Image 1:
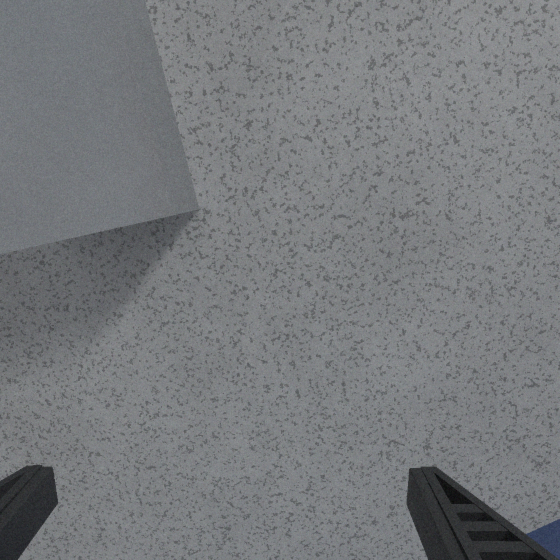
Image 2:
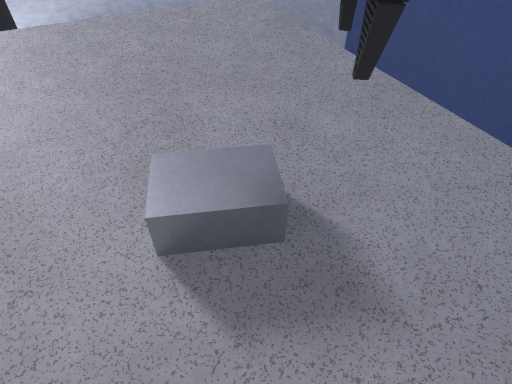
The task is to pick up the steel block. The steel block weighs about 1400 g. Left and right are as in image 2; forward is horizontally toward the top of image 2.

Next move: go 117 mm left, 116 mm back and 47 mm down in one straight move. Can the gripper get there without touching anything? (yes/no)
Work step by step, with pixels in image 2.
Path of the gripper's tip: [351, 50] to [139, 242]
Height above the table: 96 mm to 48 mm
Nothing is in the way.
Answer: yes
